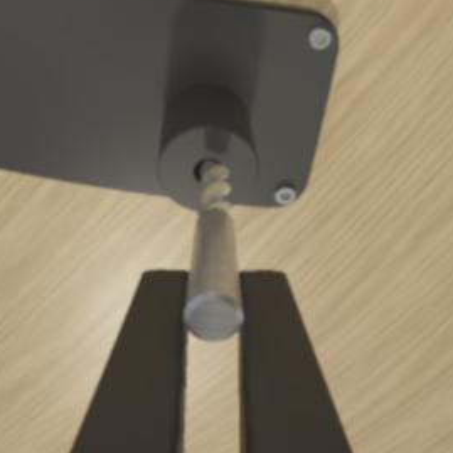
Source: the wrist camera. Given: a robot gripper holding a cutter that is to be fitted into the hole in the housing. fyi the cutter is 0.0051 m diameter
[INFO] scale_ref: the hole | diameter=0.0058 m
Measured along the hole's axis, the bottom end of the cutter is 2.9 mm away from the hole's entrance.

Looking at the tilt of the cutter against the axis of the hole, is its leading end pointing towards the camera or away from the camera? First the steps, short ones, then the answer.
If it were straight, the cutter would be seen about 30° from end-on
It's seen about 12° from end-on
Its rear end leans 30 - 12 = 18° towards the camera, so its leading end points away from the camera
=> Away
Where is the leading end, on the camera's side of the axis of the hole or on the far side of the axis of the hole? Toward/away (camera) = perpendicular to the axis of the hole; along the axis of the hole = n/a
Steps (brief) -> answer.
Leading end at (215, 169), hole at (208, 171)
Gap along the axis ≈ 2.9 mm
Pushed straight in, it lands at (214, 162)
Its miss has a component of 9.2 px towards the camera
Scale that way ≈ 4.43 px/mm
Offset = 9.2 / 4.43 = 2.1 mm
=> Camera's side
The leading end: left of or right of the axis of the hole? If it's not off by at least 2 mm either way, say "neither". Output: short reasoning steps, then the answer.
Leading end at (215, 169), hole at (208, 171)
Gap along the axis ≈ 2.9 mm
Pushed straight in, it lands at (214, 162)
Its miss has a component of 6.8 px right
Scale that way ≈ 5.18 px/mm
Offset = 6.8 / 5.18 = 1.3 mm
=> neither
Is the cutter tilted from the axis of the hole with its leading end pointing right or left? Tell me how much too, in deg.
Right, 1°
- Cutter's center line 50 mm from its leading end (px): (214, 259)
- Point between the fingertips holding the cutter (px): (213, 280)
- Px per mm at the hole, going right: 5.2
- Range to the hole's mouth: 12.2 cm
